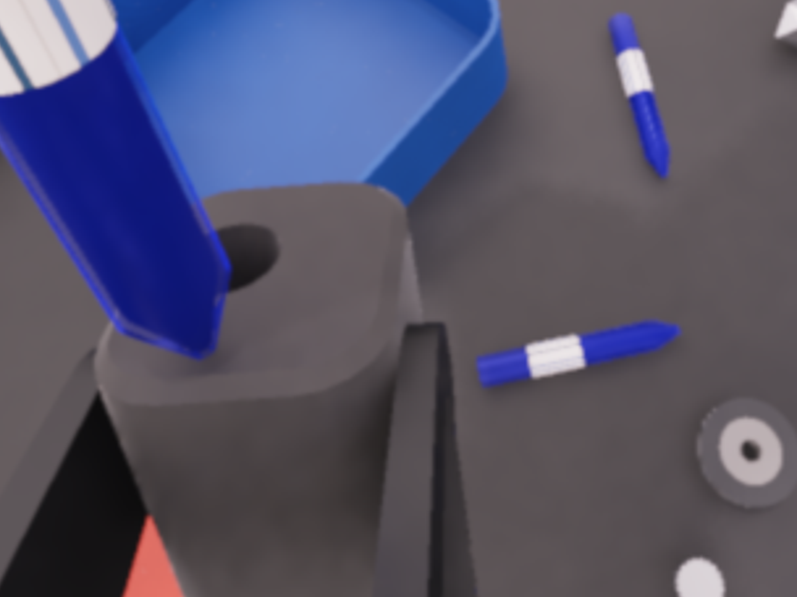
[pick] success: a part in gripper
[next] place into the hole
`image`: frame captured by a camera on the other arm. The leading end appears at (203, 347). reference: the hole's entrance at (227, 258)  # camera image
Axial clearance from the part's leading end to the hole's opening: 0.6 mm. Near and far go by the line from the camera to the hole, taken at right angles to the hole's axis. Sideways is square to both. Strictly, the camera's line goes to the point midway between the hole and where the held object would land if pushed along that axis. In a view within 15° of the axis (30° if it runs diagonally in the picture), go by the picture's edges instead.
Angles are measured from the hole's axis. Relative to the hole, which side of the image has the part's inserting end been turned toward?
Right

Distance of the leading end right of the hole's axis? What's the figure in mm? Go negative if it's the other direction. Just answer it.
-4.6

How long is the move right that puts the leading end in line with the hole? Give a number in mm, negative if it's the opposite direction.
4.6

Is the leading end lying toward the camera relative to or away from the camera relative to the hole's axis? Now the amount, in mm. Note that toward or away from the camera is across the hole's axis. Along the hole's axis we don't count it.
toward, 12.8 mm

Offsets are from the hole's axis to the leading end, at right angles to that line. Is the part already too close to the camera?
Yes

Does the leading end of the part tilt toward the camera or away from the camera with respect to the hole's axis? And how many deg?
away, 10°

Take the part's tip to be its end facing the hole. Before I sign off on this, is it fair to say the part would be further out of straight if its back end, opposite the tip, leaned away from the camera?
No
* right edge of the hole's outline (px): (279, 239)
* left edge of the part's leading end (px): (189, 353)
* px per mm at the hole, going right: 9.7
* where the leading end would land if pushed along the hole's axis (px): (204, 351)
